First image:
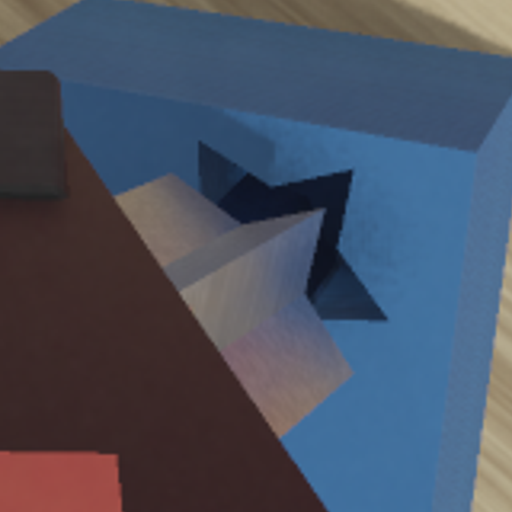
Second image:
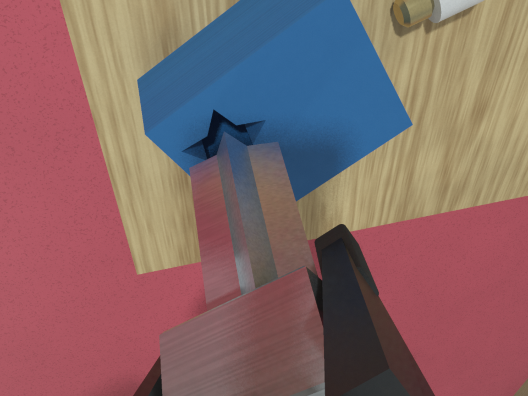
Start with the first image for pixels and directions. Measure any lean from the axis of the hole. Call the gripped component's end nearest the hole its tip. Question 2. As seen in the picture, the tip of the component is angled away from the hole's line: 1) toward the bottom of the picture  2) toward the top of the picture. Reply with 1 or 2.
1
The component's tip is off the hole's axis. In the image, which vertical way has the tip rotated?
Down
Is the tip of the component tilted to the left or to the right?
The tip is tilted to the right.
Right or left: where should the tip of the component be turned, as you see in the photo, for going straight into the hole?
left
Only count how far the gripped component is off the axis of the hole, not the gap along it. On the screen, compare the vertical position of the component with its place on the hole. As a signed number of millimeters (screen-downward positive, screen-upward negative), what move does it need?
-1 mm
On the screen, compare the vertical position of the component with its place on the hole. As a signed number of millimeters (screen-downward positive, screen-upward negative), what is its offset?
+1 mm
